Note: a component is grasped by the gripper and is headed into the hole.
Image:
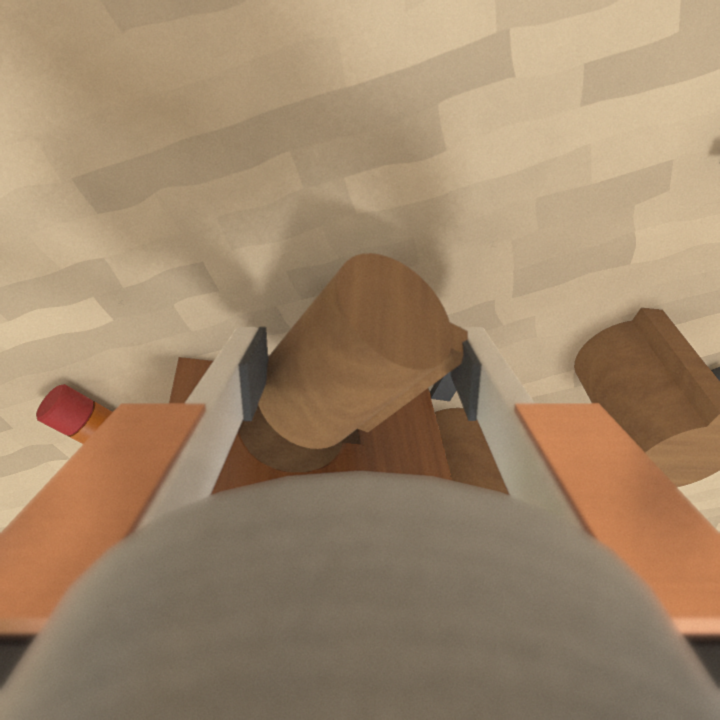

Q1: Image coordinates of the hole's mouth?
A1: [293, 425]
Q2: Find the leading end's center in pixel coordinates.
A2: [307, 396]
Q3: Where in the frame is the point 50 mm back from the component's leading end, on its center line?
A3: [394, 311]
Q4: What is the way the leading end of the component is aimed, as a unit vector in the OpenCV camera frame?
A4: [-0.53, 0.49, 0.69]
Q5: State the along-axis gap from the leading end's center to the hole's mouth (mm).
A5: 15.3 mm
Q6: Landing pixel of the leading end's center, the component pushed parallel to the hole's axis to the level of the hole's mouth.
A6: [298, 426]
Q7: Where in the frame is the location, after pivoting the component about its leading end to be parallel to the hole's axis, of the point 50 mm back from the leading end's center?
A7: [343, 271]
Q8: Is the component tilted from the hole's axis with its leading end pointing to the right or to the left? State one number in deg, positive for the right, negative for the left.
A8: -18.4
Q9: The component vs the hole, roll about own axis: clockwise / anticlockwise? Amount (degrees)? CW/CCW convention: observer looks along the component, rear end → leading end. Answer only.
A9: clockwise, 5.5°
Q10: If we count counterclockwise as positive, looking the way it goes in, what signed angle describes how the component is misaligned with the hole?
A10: -5.5°
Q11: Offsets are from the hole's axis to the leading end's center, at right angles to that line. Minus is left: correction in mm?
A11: -1.9 mm
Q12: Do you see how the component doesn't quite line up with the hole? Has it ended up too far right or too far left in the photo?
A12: It's ended up too far right.
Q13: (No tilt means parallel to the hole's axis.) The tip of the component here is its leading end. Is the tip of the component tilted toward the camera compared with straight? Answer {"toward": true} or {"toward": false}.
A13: {"toward": false}
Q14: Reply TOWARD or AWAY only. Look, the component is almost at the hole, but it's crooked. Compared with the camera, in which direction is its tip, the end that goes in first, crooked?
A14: AWAY
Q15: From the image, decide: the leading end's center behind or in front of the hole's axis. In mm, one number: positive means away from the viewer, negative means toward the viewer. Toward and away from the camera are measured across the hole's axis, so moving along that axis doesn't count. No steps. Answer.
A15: 0.6
